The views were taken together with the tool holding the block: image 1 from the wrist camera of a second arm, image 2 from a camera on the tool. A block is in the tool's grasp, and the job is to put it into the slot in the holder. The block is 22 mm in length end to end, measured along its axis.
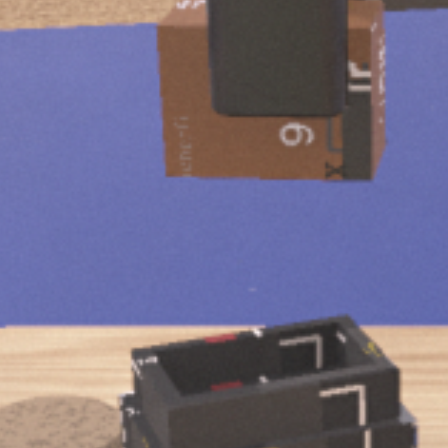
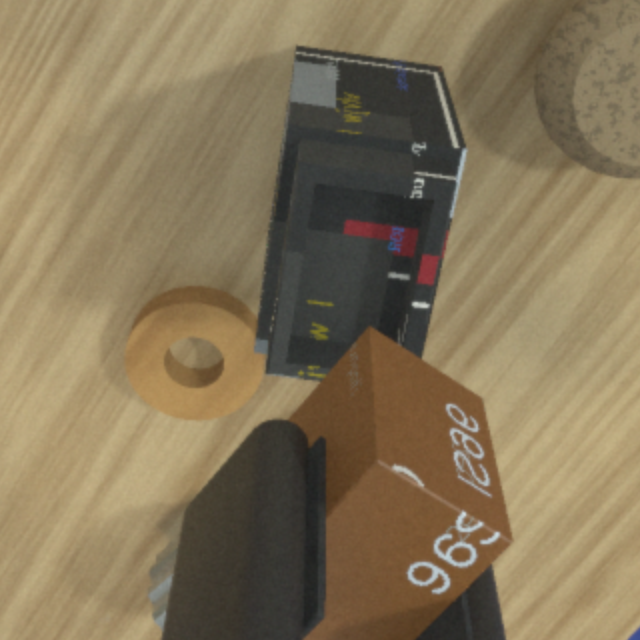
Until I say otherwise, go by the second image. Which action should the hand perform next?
Twist the block 28° anticlockwise, as seen from its rear end. Shift the block 2 mm to the right and 3 mm toward the viewer. Then push it straight in.
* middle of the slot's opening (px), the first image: (263, 357)
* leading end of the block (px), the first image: (278, 161)
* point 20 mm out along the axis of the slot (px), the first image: (257, 232)
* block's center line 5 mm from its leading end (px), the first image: (276, 127)
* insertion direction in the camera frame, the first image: [0.02, 0.92, 0.39]
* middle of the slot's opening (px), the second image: (357, 283)
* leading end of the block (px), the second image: (349, 446)
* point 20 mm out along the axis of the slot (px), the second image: (361, 369)
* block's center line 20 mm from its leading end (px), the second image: (352, 585)
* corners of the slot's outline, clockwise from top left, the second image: (315, 183), (434, 199), (397, 377), (285, 363)
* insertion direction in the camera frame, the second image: [0.01, -0.33, 0.94]
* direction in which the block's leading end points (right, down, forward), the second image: [0.01, -0.33, 0.94]
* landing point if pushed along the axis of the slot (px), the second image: (345, 301)
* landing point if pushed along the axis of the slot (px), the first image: (285, 357)
